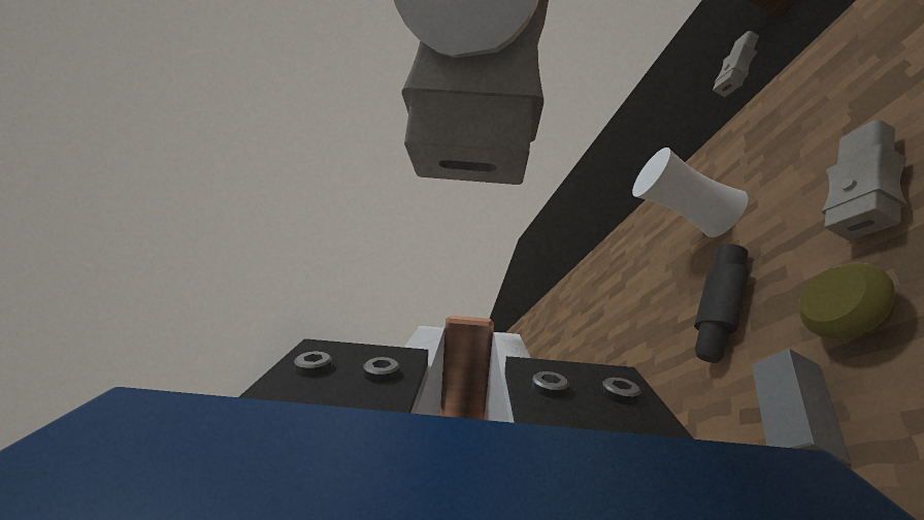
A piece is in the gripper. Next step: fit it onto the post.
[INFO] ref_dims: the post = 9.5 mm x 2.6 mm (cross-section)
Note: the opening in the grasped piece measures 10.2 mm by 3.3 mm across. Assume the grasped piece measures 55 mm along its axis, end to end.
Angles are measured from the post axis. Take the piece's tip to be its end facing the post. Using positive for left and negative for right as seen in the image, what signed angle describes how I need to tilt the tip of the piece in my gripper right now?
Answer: -2.0°
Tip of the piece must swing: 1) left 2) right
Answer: 2
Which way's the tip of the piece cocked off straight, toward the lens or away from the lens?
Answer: Toward
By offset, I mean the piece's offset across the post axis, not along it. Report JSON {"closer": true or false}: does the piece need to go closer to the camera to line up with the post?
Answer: {"closer": true}
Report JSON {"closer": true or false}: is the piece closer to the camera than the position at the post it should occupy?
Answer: {"closer": false}
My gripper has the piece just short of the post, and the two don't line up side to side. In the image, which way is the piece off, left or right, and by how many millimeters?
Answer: Left, 2.5 mm
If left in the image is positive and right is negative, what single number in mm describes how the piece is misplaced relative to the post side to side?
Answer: +2.5 mm
